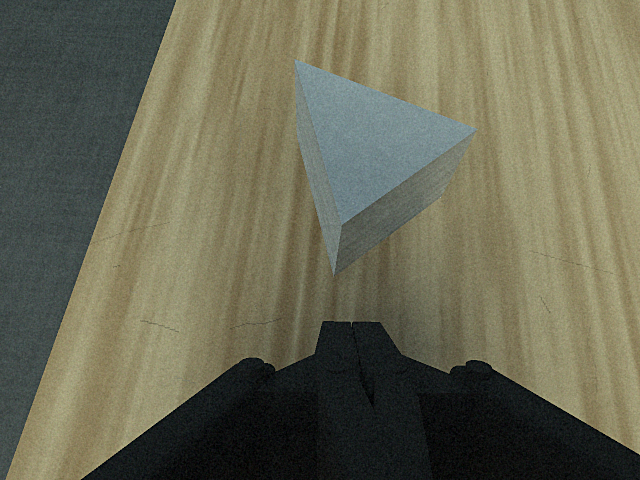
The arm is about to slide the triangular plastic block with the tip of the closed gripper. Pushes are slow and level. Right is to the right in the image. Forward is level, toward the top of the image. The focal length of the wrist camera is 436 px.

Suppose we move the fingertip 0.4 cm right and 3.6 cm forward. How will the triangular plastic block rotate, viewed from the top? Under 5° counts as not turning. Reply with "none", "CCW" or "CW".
CW
